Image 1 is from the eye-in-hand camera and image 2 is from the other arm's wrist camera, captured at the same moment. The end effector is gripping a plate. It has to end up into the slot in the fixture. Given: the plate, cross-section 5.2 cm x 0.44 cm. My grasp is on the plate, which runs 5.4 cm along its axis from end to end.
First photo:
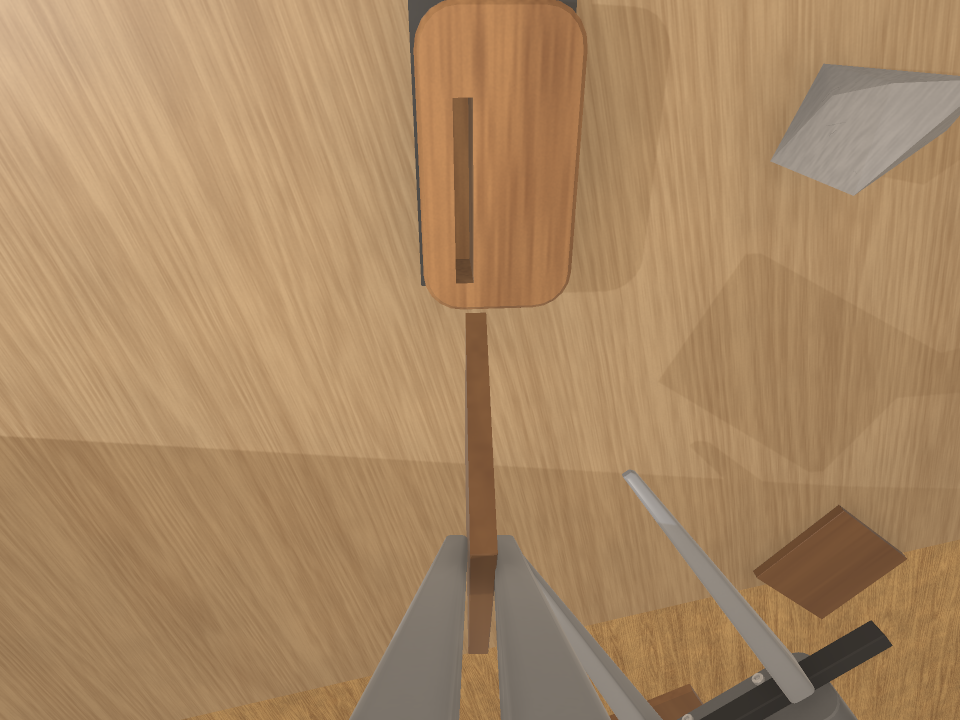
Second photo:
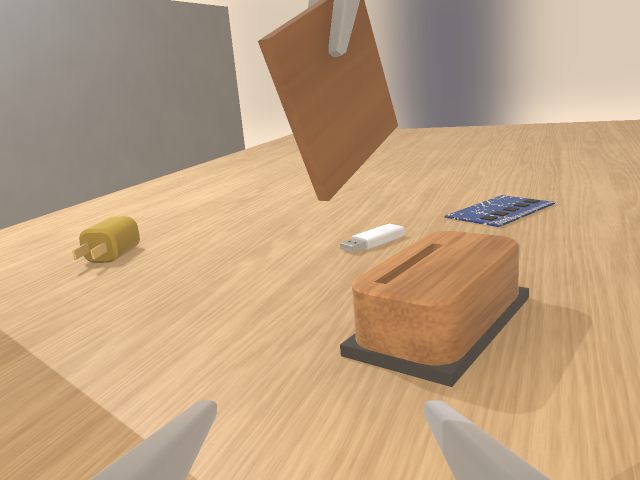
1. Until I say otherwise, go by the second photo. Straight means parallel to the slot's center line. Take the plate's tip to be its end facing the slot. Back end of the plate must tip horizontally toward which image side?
Right
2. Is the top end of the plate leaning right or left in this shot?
Left.
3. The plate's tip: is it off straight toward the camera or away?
Away, by 16.5°.
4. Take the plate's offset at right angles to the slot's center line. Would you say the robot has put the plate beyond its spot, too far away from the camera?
No
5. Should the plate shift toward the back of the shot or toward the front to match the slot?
Toward the back
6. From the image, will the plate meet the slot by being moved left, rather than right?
No
